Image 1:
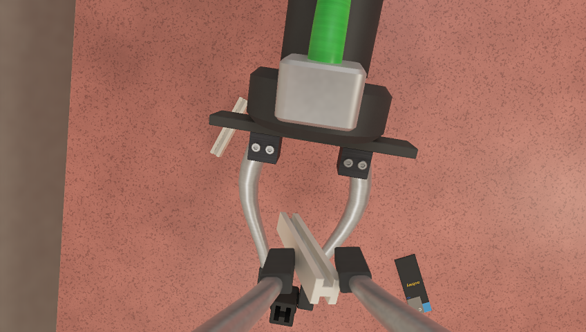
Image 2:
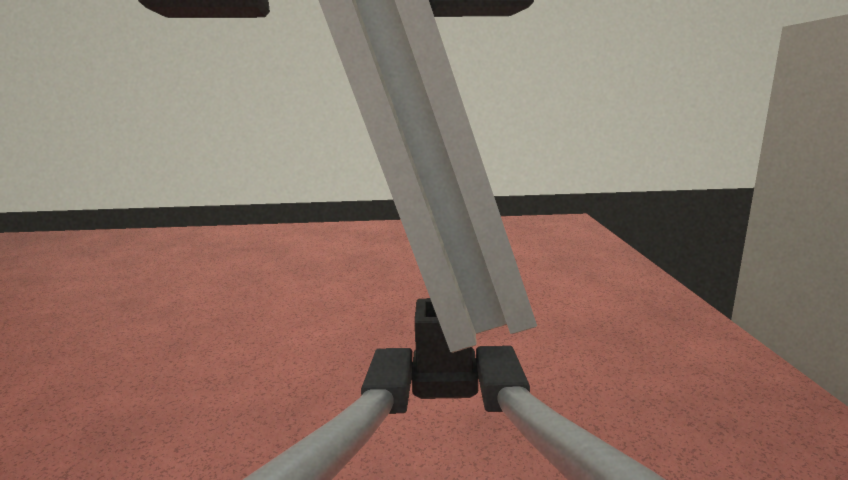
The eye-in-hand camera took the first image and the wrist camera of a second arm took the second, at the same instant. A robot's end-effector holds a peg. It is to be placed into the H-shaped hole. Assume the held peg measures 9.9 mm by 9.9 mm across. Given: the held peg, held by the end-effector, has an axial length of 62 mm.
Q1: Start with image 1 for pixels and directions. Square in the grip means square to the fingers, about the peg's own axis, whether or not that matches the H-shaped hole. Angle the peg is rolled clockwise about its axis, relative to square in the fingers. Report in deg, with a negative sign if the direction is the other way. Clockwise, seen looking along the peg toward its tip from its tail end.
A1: 15

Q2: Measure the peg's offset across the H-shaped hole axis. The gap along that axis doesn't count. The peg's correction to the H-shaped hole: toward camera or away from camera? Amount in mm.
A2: Away from camera, 69.3 mm.

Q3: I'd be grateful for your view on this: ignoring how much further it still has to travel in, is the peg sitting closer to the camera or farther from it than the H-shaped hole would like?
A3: closer

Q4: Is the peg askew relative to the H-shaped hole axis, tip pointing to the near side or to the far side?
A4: Near side

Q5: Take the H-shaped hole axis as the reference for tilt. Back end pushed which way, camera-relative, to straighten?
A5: Toward the camera.
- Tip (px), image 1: (287, 221)
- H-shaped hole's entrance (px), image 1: (282, 314)
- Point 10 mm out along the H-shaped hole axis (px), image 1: (280, 323)
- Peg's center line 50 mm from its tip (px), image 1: (316, 273)
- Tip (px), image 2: (491, 323)
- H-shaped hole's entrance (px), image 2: (443, 308)
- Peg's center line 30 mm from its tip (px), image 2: (403, 76)
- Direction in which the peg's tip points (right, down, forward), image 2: [0.34, 0.92, 0.18]
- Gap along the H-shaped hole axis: 30.5 mm
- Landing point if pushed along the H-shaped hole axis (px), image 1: (290, 208)
